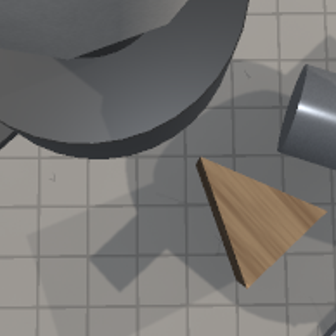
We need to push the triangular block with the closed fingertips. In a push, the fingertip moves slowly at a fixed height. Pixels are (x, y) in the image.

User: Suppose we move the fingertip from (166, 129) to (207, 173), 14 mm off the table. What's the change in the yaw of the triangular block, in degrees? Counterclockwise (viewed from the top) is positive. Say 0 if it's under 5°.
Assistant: 0
